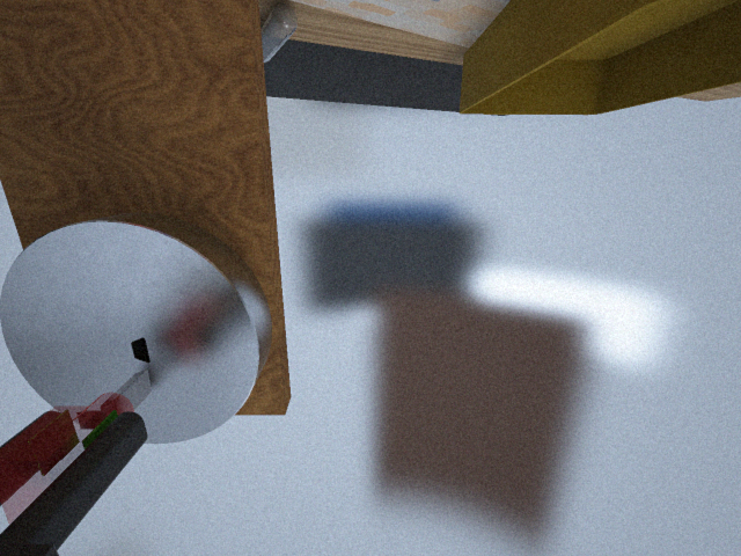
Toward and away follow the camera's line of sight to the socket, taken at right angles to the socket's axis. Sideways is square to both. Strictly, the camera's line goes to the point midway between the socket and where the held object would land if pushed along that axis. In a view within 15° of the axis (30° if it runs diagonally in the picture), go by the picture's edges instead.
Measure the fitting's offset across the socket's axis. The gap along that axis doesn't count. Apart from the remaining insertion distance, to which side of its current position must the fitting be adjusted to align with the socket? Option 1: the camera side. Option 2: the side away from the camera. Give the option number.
1
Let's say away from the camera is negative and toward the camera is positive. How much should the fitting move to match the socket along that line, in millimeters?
+10.0 mm
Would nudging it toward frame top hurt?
No
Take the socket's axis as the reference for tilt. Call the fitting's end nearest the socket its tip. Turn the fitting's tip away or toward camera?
toward
